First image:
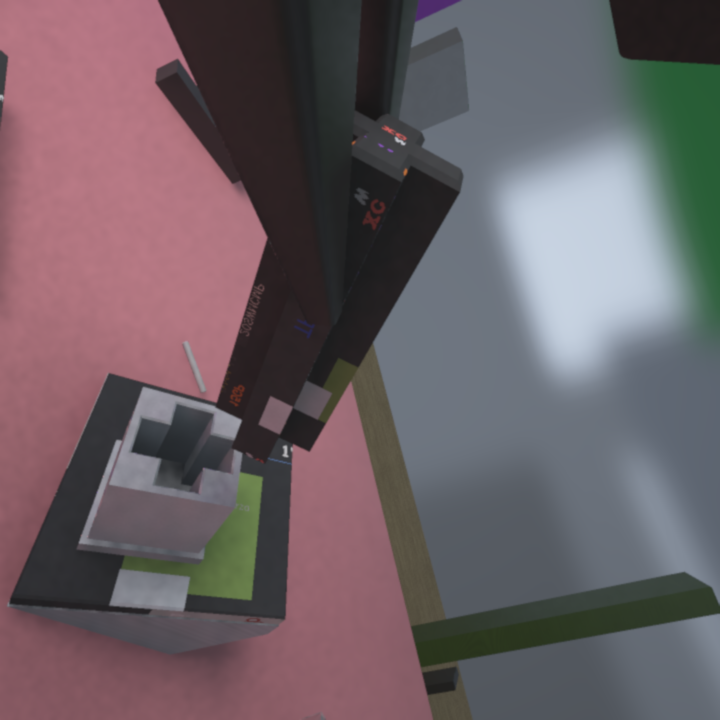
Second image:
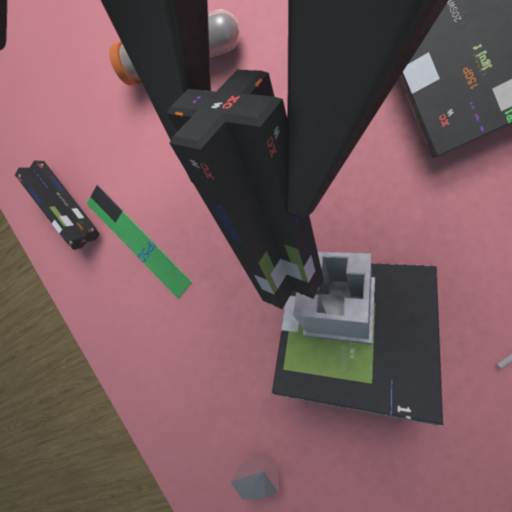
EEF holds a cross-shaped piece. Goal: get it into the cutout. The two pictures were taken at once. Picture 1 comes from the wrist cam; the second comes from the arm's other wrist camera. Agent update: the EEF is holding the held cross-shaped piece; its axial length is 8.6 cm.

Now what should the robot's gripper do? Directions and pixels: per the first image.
Swing the cross-shaped piece's tail end 8° right and 2° away from the camera, pivoting on its tip. Twist it 19° counterclockwise, as seen from its tail end. Move the cross-shaped piece 17.6 mm left and 8.1 mm away from the camera. Then slide it straight in.
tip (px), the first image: (268, 420)
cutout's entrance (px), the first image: (187, 445)
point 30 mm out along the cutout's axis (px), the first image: (214, 396)
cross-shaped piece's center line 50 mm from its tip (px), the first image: (325, 291)
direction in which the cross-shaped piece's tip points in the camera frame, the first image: [-0.40, 0.67, 0.62]
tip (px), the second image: (289, 278)
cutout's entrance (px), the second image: (332, 284)
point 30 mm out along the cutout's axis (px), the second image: (325, 262)
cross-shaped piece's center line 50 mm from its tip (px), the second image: (259, 203)
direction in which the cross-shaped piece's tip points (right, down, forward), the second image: [0.26, 0.55, 0.79]
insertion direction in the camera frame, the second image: [0.29, 0.44, 0.85]
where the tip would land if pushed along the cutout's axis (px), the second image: (306, 306)
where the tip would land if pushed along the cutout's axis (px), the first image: (221, 486)
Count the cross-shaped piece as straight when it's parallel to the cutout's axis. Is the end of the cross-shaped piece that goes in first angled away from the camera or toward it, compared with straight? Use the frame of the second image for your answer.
toward
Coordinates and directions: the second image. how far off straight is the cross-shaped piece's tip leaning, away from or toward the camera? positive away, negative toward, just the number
-7°
